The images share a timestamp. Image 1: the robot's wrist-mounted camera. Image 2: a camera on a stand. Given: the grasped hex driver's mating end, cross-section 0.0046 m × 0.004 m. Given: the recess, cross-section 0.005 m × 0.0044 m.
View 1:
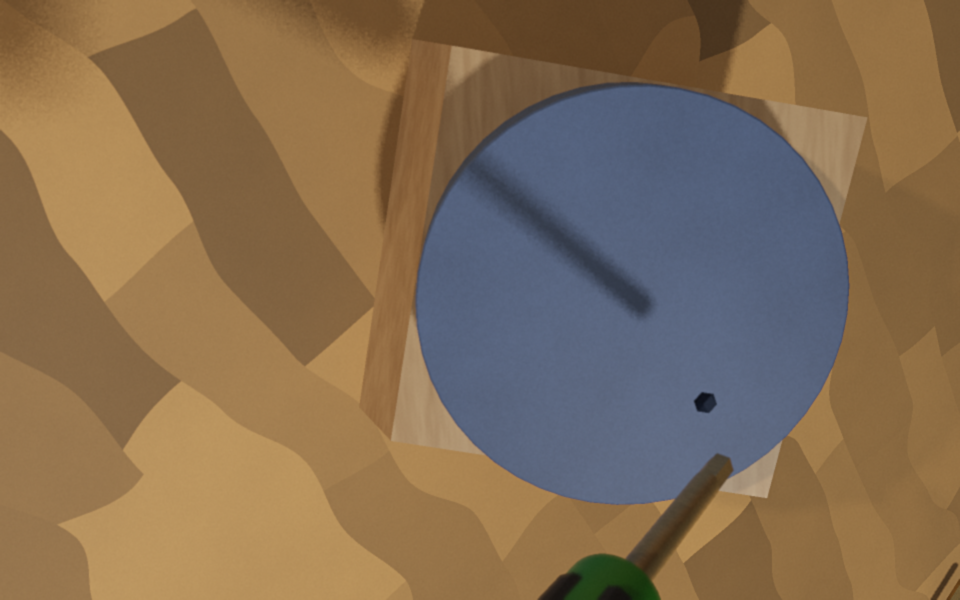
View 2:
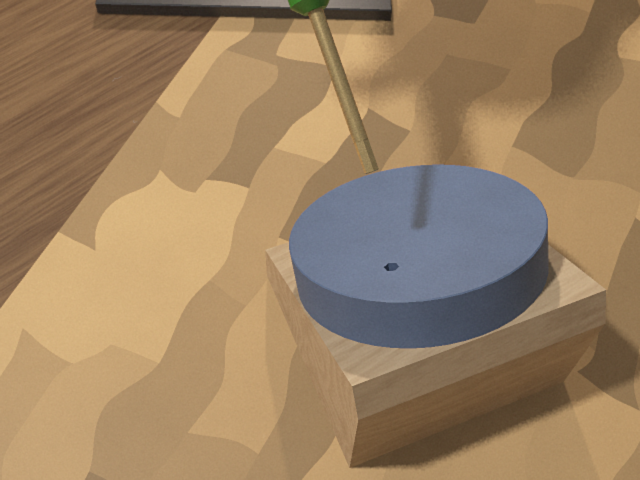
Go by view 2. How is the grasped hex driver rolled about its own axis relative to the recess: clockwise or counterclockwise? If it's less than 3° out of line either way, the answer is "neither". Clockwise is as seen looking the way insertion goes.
neither

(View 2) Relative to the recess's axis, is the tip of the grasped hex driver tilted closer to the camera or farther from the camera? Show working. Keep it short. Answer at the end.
If it were straight, the grasped hex driver would be seen about 63° from end-on
It's seen about 89° from end-on
Its rear end leans 89 - 63 = 26° farther from the camera, so its tip points closer to the camera
So: closer

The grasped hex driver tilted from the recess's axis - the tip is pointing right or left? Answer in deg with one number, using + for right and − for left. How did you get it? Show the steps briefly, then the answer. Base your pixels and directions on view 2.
Tip at (371, 172)
30 mm back along its center line: (338, 77)
If it were straight, that would be at (358, 78)
The difference has a component of 20.7 px left
At about 3.45 px/mm, that's 20.7 / 3.45 = 6.0 mm
Its rear end leans asin(6.0 / 30) = 12° that way, so its tip points right
So: 12

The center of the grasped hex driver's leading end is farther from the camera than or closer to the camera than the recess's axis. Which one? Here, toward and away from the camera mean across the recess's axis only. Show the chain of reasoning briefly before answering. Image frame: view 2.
View 2: tip at (371, 172), recess at (391, 266)
View 1: tip at (721, 465), recess at (705, 402)
Let g be the gap along the axis, d the offset away from view 2's camera, and s the offset to the right in view 2
s ≈ -2.0 mm
In view 2 it looks 29.0 mm out along the axis: 0.83 g + 0.56 d = 29.0
In view 1 it looks 10.5 mm out along the axis: 0.41 g - 0.82 d - 0.4 s = 10.5
Solving: g = 32.1 mm, d = 4.2 mm
So: farther
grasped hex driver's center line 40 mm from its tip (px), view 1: (647, 559)
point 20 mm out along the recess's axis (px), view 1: (730, 440)
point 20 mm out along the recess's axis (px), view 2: (384, 212)
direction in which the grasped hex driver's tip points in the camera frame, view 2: [0.34, 0.94, 0.07]
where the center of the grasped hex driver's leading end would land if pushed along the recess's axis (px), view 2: (384, 260)
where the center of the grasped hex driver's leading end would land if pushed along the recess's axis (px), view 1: (682, 400)

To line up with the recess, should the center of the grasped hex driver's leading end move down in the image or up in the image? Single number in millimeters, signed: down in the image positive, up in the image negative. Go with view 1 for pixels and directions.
0.4
